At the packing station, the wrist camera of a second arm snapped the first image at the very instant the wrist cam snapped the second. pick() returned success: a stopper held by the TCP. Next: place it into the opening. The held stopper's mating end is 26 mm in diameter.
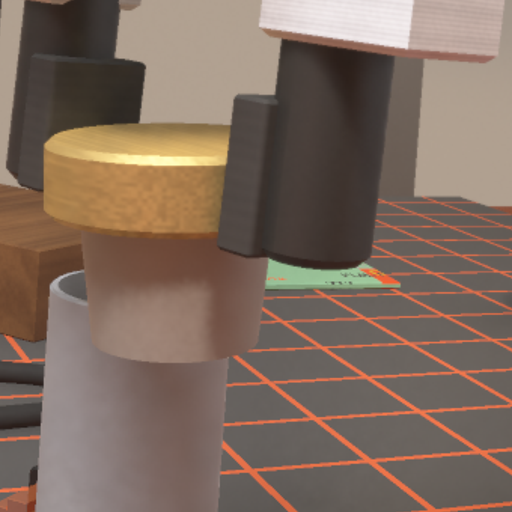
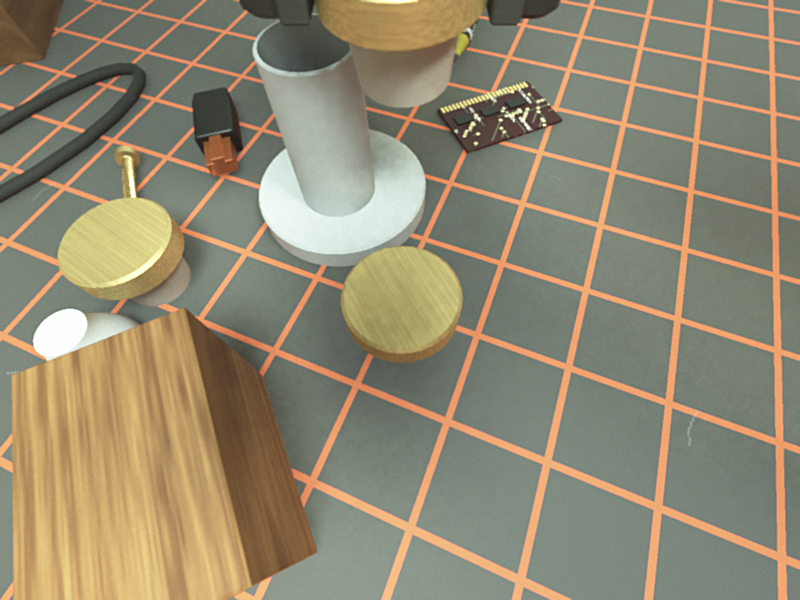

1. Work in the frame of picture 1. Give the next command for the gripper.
Tilt the stopper's top 3.0 deg to the right, pivoting on its leading end. Move the stopper 5 mm to the left and 32 mm further from the camera. Then slide it straight in.
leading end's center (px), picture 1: [175, 338]
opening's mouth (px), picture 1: [142, 287]
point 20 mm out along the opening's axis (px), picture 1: [150, 164]
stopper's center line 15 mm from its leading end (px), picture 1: [176, 230]
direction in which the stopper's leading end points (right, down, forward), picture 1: [-0.02, 1.00, 0.05]
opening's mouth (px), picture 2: [305, 41]
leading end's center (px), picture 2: [404, 75]
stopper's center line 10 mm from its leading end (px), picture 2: [402, 35]
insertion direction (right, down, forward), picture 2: [0.03, 0.46, 0.89]
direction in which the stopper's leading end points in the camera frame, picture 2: [0.05, 0.42, 0.91]
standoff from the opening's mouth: 1 mm
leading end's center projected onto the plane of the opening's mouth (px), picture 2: [404, 78]
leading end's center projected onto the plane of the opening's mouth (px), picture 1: [174, 343]
